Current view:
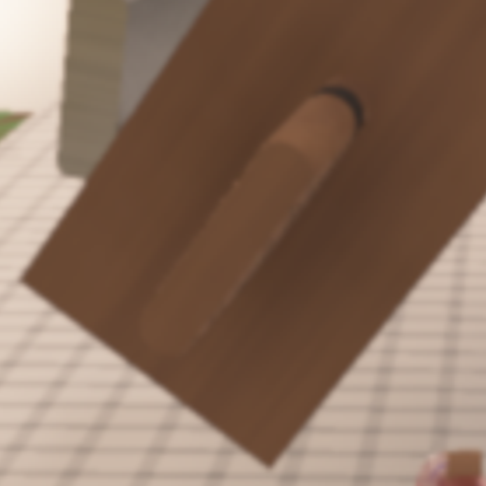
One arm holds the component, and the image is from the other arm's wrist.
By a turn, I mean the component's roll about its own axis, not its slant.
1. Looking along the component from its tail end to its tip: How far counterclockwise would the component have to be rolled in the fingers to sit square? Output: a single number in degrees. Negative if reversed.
-28

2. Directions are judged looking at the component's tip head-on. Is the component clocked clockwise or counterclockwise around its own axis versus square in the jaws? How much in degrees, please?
Clockwise, 28 deg

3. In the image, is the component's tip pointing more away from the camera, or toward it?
Toward
